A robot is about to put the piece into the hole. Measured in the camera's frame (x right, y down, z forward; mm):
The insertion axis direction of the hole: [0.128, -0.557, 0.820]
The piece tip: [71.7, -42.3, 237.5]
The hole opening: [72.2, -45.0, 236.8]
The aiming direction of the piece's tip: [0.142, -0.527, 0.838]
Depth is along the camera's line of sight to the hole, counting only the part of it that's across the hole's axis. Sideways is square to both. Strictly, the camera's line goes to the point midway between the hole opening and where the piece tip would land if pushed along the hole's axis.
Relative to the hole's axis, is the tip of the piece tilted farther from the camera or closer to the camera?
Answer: Farther

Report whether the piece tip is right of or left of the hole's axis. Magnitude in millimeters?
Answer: Left, 1 mm

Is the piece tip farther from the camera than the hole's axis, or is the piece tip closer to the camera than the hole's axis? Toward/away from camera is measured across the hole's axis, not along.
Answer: Farther
